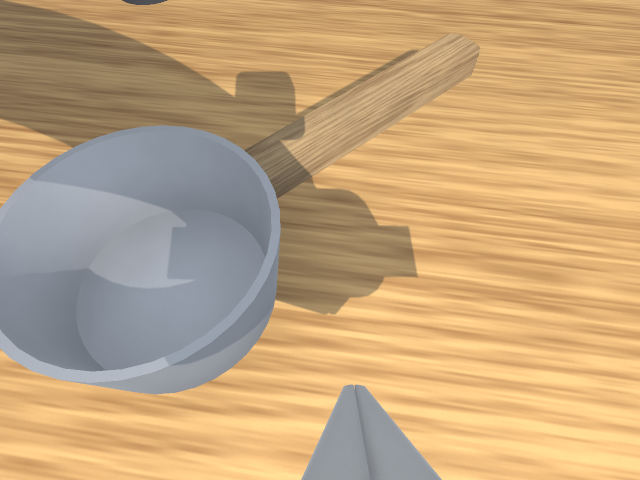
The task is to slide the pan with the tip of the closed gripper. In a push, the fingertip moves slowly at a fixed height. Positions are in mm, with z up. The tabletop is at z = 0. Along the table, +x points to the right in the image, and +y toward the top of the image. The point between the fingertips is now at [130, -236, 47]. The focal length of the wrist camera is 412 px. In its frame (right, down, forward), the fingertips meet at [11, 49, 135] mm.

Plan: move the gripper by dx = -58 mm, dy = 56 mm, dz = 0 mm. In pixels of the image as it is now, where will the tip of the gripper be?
[201, 244]

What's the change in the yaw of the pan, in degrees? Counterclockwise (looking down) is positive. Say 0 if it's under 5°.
0
